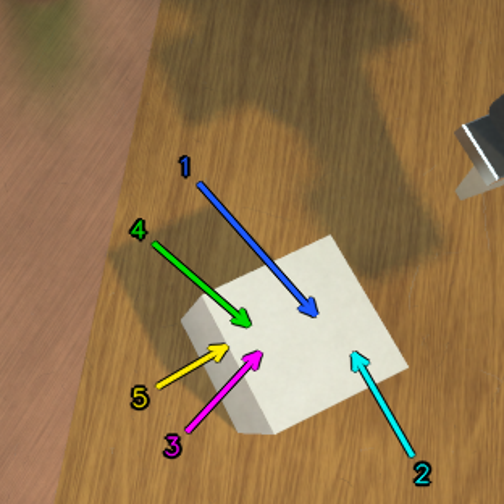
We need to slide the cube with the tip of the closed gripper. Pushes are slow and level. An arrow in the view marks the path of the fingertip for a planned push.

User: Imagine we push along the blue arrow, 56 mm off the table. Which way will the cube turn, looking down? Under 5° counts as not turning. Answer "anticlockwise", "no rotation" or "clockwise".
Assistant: clockwise
